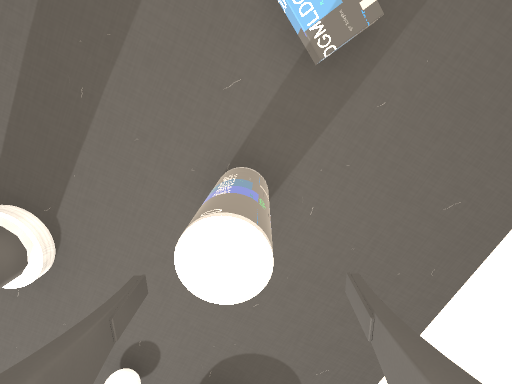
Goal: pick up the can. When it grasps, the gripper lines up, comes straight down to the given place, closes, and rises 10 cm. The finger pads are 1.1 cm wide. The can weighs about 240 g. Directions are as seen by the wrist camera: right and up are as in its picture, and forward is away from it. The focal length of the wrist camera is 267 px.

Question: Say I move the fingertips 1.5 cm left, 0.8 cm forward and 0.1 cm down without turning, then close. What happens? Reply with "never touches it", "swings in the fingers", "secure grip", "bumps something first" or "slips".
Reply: never touches it

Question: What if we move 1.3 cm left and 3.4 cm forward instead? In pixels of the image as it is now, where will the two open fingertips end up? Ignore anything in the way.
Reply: (148, 264) and (305, 263)

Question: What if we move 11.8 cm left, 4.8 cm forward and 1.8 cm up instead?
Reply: (1, 232) and (143, 230)
